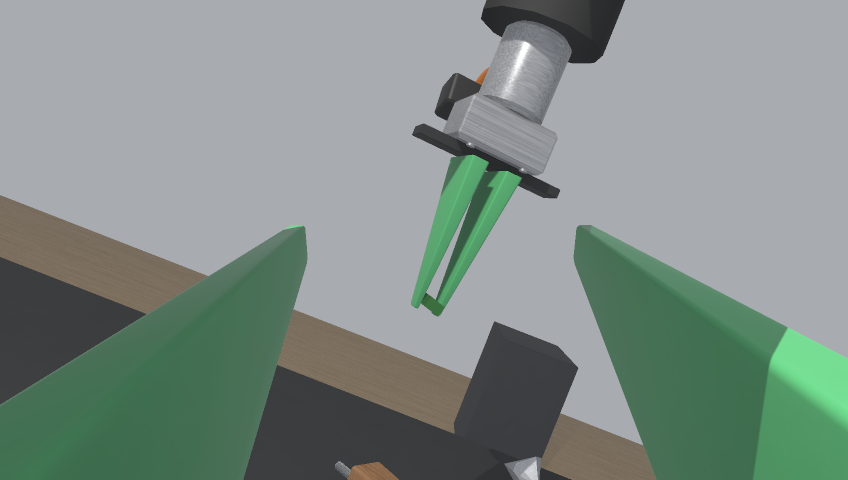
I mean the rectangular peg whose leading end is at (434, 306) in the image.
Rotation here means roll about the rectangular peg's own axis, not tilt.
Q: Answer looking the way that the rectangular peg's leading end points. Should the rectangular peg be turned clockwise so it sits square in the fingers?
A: Yes
